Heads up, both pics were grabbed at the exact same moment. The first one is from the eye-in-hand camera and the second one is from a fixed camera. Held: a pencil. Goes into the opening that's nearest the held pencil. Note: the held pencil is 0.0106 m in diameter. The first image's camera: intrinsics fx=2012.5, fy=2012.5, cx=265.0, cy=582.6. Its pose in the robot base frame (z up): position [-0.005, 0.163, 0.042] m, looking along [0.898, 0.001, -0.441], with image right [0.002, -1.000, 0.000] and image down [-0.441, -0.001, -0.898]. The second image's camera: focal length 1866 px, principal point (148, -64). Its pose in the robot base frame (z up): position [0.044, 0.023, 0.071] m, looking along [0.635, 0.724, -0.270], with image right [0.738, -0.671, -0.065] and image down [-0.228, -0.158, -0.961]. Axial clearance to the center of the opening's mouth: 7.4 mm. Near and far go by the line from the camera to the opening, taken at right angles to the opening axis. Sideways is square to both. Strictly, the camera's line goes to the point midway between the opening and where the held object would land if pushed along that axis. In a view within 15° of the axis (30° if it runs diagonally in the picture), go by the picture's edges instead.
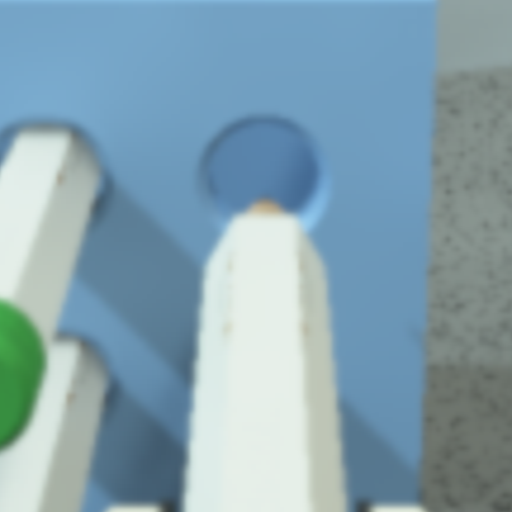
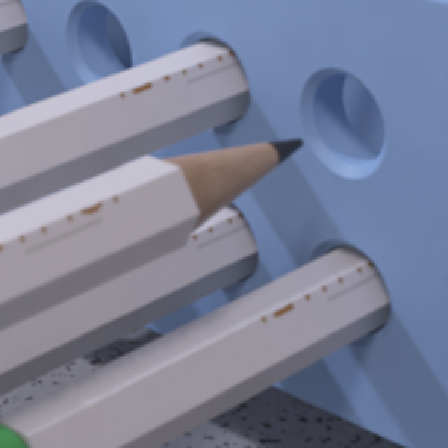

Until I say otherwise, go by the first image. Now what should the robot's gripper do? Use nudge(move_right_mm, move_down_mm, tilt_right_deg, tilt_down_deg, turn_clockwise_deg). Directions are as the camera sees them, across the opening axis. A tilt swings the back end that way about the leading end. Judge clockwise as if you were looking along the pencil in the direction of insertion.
nudge(-0.2, 0.0, 0, 0, 0)
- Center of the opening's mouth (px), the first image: (263, 182)
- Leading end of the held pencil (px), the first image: (265, 202)
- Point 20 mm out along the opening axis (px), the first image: (263, 238)
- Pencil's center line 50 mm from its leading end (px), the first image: (265, 379)
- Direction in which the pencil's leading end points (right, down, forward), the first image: [0.00, -0.44, 0.90]
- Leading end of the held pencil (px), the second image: (300, 142)
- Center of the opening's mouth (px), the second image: (342, 123)
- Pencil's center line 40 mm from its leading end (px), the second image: (31, 259)
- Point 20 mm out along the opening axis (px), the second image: (221, 175)
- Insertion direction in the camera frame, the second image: [0.74, -0.23, 0.63]
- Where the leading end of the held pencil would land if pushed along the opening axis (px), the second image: (343, 123)
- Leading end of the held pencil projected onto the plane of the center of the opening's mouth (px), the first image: (265, 182)
